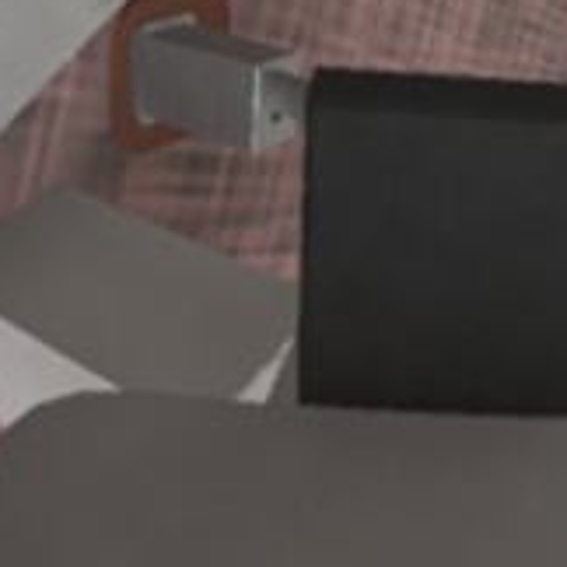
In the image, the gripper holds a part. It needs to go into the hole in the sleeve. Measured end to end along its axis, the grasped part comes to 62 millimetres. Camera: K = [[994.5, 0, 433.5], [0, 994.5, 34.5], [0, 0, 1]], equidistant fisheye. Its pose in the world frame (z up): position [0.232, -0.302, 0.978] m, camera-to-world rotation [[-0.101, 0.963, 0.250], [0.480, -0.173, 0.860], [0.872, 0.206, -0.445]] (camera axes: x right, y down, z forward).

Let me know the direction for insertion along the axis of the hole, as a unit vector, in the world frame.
[0.00, 0.00, -1.00]
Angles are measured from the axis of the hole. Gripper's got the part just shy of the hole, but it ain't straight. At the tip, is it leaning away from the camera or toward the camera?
Away
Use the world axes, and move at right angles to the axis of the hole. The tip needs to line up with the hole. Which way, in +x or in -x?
+x
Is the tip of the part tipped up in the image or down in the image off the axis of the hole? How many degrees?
Up, 5°
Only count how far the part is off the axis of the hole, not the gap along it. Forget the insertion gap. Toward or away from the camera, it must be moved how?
Away from the camera
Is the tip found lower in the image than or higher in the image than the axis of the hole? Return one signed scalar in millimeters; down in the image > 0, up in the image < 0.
-3
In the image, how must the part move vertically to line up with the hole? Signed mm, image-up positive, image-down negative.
-3 mm
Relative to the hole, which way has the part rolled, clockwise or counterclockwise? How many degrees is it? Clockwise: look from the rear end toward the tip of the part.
Hard to tell from this view: probably between 8° clockwise and 31° counterclockwise. A closer look or another angle would help.
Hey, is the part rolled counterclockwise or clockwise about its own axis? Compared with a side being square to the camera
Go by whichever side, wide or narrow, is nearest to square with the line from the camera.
Counterclockwise
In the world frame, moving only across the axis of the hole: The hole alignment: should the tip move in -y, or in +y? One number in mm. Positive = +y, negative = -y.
3
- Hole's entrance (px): (277, 103)
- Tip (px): (273, 88)
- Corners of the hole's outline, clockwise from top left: (272, 85), (284, 81), (281, 121), (270, 125)
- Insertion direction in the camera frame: [-0.87, -0.21, 0.44]
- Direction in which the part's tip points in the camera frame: [-0.66, -0.20, 0.72]
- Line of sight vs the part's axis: 36°
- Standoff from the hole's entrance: 1 mm
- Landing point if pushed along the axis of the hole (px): (270, 87)
